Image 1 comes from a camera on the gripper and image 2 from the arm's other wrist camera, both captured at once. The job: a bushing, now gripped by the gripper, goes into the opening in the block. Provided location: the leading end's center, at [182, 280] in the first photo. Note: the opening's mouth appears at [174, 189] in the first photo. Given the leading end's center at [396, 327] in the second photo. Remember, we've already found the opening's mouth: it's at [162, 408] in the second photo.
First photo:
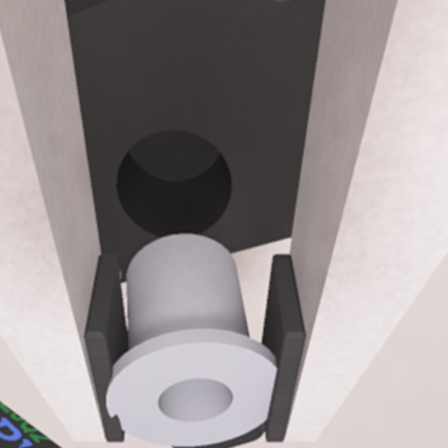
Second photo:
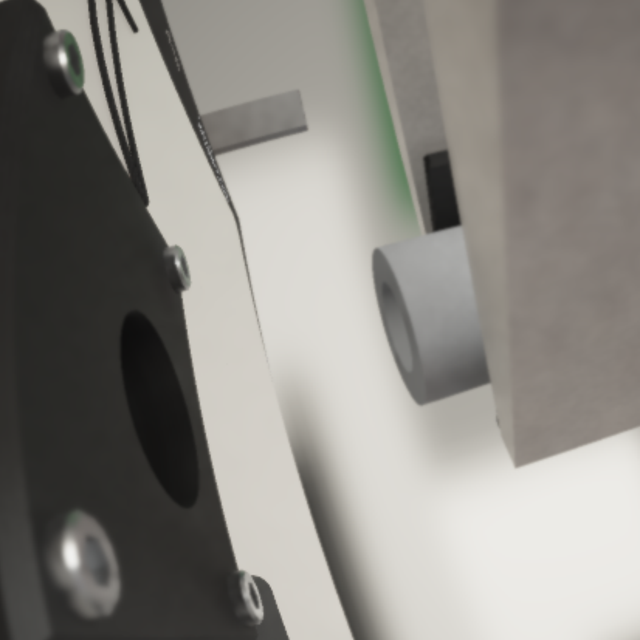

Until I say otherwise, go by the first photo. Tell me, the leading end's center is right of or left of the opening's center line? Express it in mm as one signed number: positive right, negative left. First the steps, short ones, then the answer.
Leading end at [182, 280], opening at [174, 189]
Gap along the axis ≈ 24.8 mm
Pushed straight in, it lands at [181, 187]
Its miss has a component of 7.0 px right
Scale that way ≈ 5.76 px/mm
Offset = 7.0 / 5.76 = 1.2 mm
=> 1.2

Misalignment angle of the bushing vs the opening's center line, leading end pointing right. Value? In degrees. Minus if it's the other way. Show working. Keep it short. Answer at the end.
Leading end at [182, 280]
20 mm back along its center line: [194, 390]
If it were straight, that would be at [183, 385]
The difference has a component of 11.3 px right
At about 8.01 px/mm, that's 11.3 / 8.01 = 1.4 mm
Its back end leans asin(1.4 / 20) = 4° that way, so its leading end points left
=> -4

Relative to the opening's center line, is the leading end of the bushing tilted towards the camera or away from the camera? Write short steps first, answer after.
If it were straight, the bushing would be seen about 39° from end-on
It's seen about 43° from end-on
Its back end leans 43 - 39 = 4° away from the camera, so its leading end points towards the camera
=> Towards
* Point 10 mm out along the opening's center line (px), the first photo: [174, 222]
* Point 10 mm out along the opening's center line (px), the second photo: [255, 380]
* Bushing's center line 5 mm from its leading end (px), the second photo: [443, 313]
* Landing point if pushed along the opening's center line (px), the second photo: [160, 397]
